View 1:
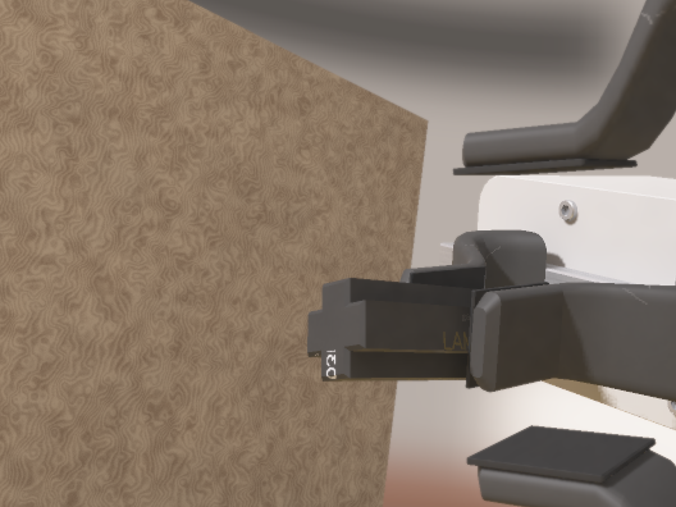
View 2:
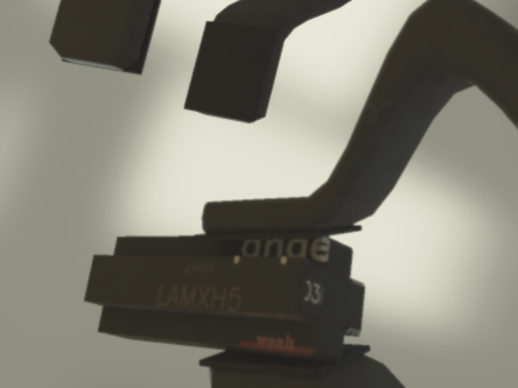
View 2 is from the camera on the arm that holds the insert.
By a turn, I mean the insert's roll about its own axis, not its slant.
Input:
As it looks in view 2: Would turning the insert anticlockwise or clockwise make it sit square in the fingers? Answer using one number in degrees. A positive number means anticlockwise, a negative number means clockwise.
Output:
19

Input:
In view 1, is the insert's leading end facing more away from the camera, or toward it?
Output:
toward

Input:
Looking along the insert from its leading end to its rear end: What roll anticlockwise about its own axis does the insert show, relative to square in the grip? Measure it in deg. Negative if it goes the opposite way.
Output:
19

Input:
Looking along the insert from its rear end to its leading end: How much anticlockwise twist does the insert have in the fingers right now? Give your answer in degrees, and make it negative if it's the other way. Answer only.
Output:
-19
